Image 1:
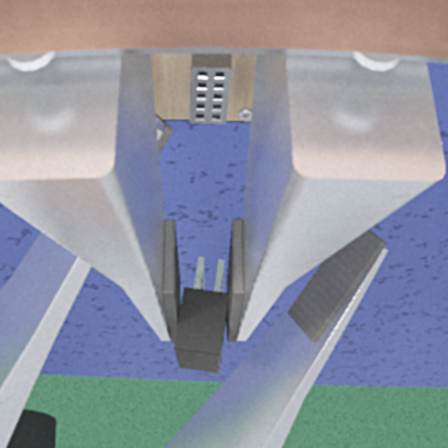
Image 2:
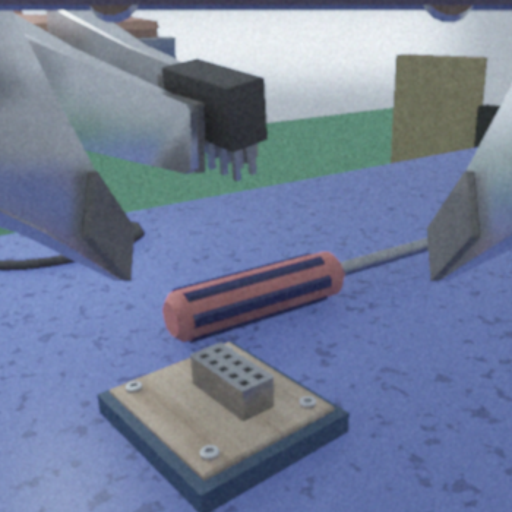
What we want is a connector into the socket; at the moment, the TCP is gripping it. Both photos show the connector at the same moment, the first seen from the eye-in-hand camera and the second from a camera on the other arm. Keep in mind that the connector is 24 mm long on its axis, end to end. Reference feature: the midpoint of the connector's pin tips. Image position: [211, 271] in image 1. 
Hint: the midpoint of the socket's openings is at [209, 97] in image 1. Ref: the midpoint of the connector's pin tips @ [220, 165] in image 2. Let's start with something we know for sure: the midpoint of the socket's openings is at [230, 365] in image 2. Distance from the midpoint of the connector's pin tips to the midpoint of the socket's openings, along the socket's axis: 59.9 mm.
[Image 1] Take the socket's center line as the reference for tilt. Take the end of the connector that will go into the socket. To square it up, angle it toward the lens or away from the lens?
Away from the lens

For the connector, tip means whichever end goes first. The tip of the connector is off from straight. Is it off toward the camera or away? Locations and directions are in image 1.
toward

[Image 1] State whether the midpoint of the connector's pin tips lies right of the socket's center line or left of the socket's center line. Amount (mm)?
0.0 mm

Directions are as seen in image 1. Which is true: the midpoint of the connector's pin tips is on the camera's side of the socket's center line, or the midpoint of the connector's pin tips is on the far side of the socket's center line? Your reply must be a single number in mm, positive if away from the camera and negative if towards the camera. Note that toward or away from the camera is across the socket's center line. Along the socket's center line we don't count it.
0.0

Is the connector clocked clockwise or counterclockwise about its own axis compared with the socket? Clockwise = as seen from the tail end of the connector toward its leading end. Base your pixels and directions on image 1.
Counterclockwise

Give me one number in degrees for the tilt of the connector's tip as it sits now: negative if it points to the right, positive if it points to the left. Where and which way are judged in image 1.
-9°

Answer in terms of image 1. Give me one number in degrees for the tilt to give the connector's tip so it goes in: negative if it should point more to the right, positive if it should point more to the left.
+9°
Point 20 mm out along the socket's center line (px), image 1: [210, 148]
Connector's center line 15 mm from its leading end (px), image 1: [203, 326]
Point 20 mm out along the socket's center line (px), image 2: [227, 303]
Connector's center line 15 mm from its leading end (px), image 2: [214, 109]
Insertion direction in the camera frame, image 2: [0.02, 0.94, 0.35]
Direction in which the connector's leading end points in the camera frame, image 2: [0.04, 0.84, 0.53]
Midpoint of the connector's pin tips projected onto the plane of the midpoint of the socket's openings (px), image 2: [230, 365]
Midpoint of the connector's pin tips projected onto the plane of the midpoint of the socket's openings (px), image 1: [209, 97]

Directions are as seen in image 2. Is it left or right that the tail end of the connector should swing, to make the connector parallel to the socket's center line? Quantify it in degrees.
2 degrees right

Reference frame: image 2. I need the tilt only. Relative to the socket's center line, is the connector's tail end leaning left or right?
Left
